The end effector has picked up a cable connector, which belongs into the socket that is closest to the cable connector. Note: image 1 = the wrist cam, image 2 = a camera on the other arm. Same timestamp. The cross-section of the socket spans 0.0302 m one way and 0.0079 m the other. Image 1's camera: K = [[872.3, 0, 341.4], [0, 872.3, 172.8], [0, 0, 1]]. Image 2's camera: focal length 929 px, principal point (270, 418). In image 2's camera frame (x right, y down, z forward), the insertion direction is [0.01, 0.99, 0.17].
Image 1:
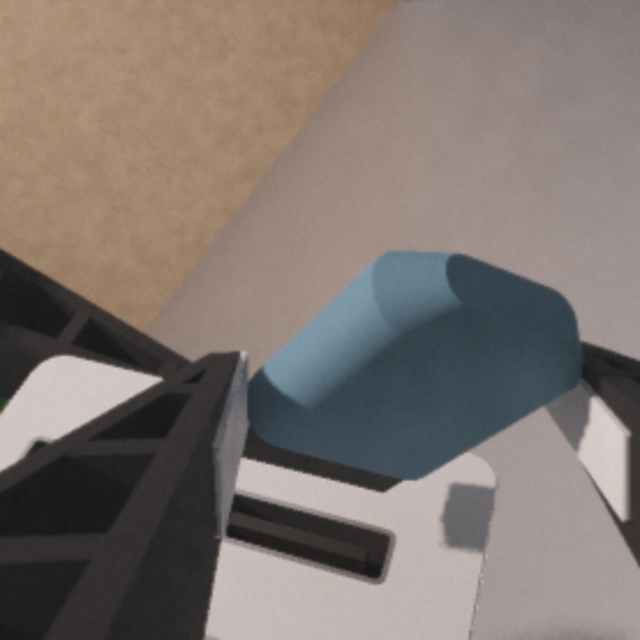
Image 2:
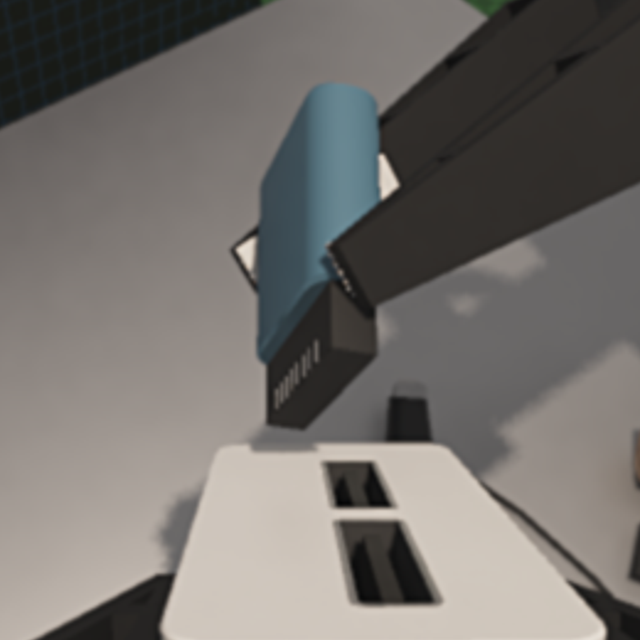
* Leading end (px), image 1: (306, 452)
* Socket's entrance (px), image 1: (296, 532)
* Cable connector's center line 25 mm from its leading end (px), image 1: (391, 388)
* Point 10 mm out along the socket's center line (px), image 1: (294, 498)
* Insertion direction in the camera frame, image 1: [0.01, 0.80, 0.60]
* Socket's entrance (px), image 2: (355, 482)
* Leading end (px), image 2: (317, 393)
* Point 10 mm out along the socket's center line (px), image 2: (355, 418)
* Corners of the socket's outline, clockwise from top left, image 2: (325, 461), (371, 461), (392, 508), (336, 508)
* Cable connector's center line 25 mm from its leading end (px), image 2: (316, 254)
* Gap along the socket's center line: 13.9 mm
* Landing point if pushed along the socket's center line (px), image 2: (317, 482)
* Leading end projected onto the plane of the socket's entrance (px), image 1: (309, 501)
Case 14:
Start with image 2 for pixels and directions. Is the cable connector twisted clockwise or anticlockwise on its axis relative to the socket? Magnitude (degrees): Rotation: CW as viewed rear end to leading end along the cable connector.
19° anticlockwise
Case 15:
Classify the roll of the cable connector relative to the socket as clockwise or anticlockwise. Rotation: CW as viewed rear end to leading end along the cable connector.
Anticlockwise
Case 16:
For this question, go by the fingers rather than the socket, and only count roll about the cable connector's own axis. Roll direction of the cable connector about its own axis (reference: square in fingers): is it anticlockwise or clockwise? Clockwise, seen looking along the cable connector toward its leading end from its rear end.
Clockwise
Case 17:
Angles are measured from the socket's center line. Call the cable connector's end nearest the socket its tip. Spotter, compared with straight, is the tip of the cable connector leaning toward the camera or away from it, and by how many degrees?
Toward the camera, 33°
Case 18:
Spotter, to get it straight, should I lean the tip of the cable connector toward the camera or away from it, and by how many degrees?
Away from the camera, 33°
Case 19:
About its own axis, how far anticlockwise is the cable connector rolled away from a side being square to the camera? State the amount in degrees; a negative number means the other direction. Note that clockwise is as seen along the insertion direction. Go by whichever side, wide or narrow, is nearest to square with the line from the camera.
21
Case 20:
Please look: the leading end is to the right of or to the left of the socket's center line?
Left
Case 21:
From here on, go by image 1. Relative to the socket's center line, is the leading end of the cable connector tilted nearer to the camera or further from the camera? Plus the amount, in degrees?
15° further
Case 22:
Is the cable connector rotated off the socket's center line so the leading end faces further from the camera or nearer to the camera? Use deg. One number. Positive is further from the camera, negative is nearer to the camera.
15
